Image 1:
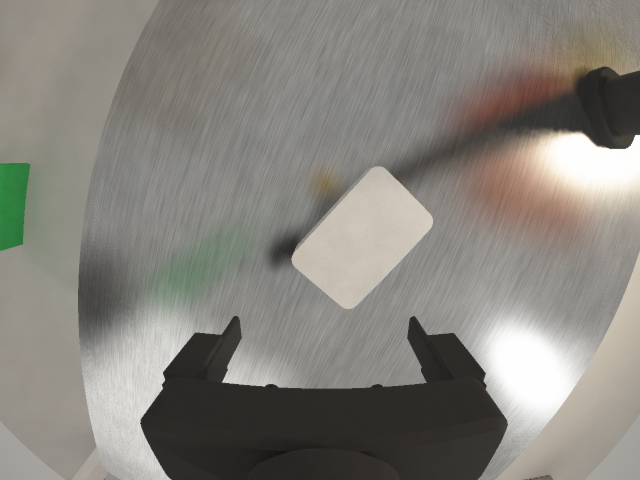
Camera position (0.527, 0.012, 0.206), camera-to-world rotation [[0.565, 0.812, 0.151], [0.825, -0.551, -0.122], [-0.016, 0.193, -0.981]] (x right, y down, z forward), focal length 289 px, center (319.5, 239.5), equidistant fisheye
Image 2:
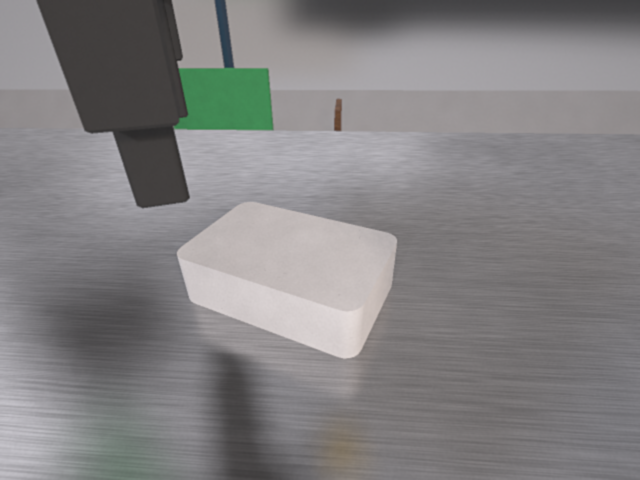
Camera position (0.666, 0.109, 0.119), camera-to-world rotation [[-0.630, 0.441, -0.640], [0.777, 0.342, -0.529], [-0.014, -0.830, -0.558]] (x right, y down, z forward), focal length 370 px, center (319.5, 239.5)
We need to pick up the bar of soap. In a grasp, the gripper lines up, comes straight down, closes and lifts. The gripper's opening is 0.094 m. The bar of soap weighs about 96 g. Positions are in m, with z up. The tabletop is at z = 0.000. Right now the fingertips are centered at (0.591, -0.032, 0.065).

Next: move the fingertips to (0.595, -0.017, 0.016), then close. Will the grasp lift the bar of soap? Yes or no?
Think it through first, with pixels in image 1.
Open fingertips: (279, 289) and (410, 288)
Their height above the table: 0.016 m
Way in: clear.
The fingers overlap it by 0.009 m from their tips.
They meet a corner or a slope.
That's too steep for friction to hold.
Answer: No

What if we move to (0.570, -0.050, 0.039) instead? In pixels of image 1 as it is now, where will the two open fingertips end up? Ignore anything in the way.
(212, 295) and (356, 298)

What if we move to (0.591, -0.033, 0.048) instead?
(247, 314) and (399, 315)
